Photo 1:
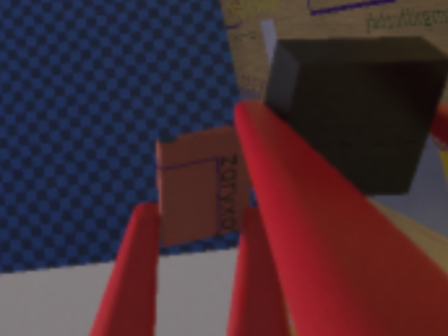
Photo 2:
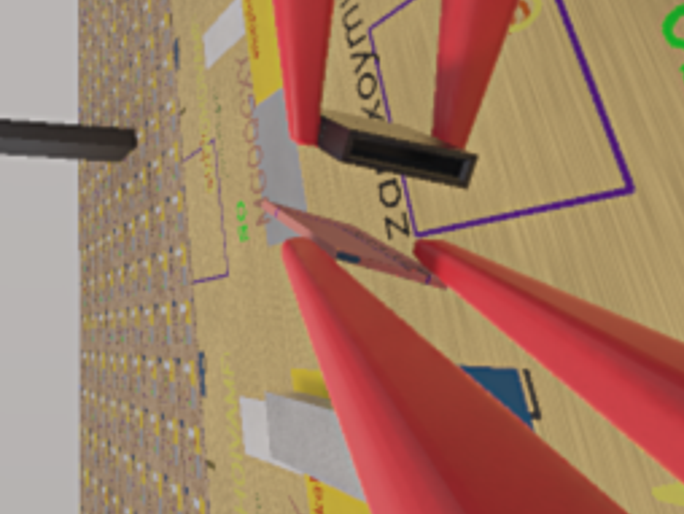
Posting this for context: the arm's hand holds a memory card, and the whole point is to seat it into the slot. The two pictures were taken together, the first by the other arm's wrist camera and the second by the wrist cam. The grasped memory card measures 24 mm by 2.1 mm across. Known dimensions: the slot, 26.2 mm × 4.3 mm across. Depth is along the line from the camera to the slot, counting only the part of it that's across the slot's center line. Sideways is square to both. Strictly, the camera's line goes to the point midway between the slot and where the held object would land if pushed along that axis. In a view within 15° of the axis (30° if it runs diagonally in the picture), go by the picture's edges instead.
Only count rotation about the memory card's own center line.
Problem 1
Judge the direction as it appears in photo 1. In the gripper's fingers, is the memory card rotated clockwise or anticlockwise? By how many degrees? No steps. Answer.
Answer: 15.9 degrees anticlockwise

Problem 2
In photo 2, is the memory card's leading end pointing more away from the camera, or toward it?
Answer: away
